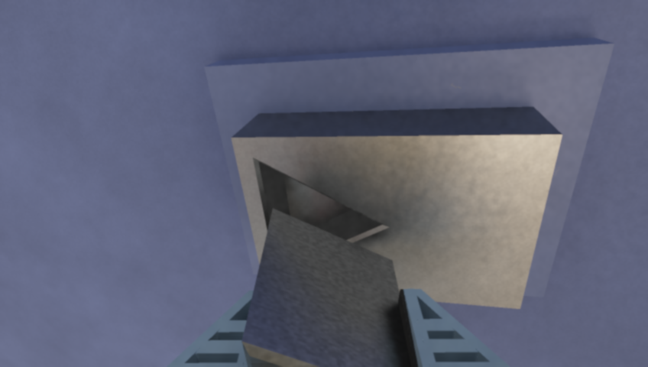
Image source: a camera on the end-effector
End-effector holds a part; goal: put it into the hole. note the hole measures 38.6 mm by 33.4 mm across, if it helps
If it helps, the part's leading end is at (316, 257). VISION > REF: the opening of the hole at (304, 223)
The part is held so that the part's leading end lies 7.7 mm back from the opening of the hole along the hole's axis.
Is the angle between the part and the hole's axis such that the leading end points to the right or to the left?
left
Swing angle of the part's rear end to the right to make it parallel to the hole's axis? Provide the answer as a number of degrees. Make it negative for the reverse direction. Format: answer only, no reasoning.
-11
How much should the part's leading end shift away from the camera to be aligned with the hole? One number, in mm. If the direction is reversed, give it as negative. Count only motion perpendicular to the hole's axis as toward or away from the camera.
-4
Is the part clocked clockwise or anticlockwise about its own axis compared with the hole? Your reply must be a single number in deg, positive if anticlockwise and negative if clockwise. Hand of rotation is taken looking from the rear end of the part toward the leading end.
-4
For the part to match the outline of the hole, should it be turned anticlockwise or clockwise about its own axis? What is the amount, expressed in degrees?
4° anticlockwise
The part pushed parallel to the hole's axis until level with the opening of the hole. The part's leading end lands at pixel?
(322, 240)
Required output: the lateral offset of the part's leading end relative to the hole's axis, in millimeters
8
